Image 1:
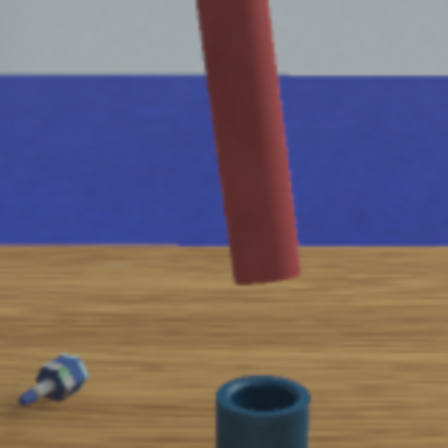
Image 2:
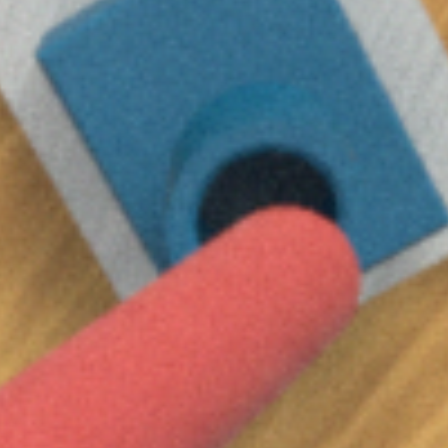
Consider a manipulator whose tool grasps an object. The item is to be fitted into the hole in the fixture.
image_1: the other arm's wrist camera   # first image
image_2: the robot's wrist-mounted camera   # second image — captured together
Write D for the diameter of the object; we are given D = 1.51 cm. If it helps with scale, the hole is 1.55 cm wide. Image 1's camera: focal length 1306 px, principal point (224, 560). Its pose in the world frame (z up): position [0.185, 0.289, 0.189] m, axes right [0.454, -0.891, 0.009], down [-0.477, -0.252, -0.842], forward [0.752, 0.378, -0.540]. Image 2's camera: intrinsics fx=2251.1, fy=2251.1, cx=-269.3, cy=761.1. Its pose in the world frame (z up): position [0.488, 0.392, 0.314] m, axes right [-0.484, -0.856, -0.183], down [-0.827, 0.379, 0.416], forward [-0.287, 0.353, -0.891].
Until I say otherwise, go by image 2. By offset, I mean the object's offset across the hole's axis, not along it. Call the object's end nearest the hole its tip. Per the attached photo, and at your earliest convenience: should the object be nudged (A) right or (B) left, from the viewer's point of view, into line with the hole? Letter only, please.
B
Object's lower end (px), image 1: (267, 278)
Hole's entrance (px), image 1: (263, 395)
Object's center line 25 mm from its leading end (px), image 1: (252, 162)
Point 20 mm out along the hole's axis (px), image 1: (265, 314)
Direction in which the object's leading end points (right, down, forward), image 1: [0.14, 0.94, 0.32]
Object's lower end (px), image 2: (283, 285)
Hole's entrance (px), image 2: (267, 223)
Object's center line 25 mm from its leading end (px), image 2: (214, 341)
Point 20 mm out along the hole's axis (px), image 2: (272, 263)
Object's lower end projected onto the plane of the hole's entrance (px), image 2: (274, 226)
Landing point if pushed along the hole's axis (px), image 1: (264, 396)

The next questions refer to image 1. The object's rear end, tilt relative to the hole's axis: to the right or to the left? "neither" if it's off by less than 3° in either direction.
Left

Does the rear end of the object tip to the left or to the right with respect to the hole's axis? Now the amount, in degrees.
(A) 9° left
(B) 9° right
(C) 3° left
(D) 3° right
A
